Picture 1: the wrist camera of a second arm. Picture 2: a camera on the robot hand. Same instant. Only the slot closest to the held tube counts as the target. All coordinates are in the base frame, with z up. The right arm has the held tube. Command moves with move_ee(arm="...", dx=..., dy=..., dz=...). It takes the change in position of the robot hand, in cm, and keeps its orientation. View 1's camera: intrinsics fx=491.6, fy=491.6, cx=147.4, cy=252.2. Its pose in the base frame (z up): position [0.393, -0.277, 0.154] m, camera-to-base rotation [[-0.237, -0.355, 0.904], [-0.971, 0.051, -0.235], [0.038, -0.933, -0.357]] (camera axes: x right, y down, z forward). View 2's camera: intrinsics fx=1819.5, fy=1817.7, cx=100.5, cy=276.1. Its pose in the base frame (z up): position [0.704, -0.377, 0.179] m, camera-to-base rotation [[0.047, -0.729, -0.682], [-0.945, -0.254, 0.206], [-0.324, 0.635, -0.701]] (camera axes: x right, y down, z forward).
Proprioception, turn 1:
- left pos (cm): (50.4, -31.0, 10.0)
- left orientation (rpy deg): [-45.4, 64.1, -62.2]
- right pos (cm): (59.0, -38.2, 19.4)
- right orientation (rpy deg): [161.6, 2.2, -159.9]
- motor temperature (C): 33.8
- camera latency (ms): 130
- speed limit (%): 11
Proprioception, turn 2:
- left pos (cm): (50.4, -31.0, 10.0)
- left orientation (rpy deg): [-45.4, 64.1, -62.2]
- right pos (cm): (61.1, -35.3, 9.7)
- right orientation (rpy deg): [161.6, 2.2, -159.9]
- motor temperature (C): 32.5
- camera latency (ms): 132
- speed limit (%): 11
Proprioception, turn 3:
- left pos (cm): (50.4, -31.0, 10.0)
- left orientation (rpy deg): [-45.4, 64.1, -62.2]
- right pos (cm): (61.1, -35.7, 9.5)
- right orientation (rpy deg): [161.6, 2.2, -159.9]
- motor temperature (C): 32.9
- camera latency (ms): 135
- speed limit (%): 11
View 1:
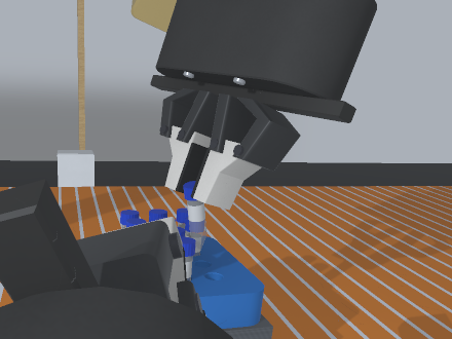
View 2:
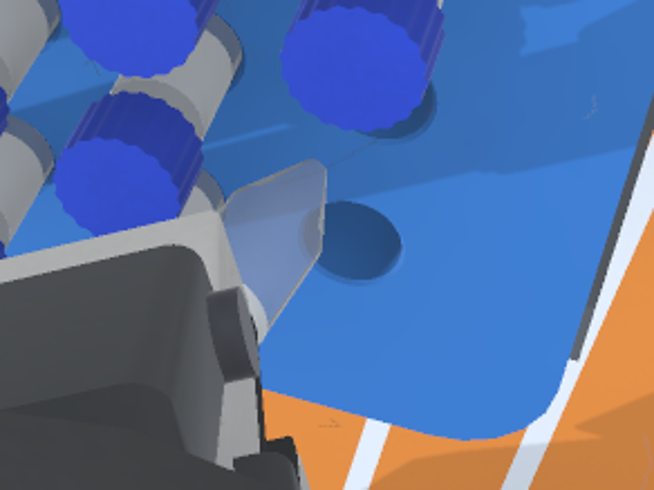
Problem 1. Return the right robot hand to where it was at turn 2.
move_ee(arm="right", dx=0.0, dy=0.4, dz=0.2)
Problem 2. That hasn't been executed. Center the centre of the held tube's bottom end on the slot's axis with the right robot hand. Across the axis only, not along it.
move_ee(arm="right", dx=0.1, dy=-0.3, dz=0.0)
